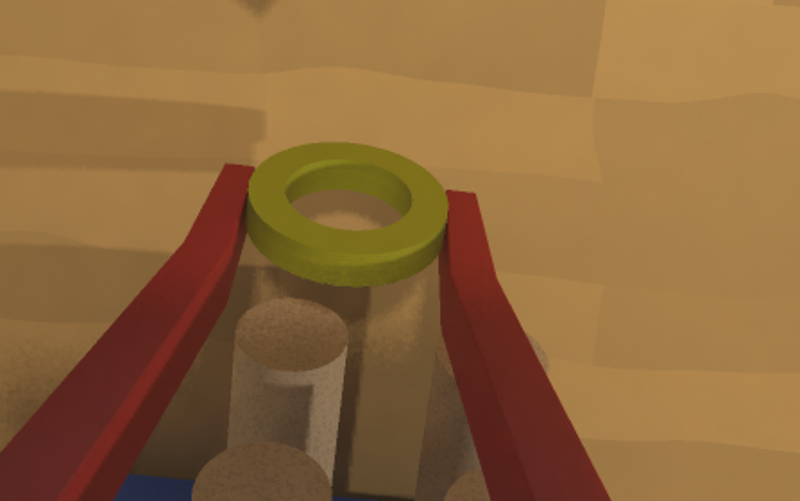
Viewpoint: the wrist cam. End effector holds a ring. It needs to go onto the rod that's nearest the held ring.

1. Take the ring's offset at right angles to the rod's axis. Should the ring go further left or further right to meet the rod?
left
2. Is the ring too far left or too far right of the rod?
right
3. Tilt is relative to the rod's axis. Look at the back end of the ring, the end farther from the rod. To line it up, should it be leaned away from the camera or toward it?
Away
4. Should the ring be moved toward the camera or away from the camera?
away from the camera
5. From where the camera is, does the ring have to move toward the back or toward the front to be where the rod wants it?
back
